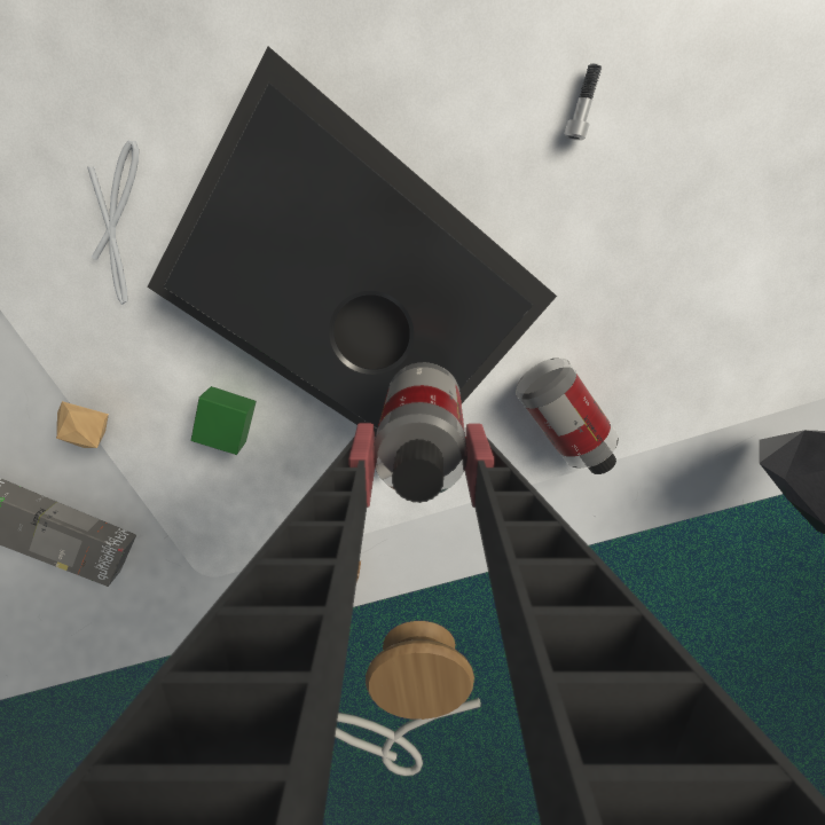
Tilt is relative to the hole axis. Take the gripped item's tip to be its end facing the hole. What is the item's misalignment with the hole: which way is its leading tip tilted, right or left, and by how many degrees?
Right, 3 degrees
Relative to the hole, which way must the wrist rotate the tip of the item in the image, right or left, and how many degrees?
Left, 3 degrees
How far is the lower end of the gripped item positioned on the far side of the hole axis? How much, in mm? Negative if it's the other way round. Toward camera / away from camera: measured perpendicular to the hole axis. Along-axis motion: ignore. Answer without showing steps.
+19.4
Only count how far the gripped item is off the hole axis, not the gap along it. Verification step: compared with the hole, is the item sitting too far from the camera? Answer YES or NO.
YES
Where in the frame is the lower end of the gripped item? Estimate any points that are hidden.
[423, 395]
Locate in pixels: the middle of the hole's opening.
[371, 334]
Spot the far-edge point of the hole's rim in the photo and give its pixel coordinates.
[369, 370]
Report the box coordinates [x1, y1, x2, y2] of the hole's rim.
[333, 295, 409, 370]
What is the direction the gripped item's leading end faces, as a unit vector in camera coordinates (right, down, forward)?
[0.06, -0.41, 0.91]
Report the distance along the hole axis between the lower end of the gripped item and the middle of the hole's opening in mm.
20.0 mm
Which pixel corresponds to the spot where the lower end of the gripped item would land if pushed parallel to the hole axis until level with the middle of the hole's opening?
[422, 379]
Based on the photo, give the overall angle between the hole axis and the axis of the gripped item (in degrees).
3
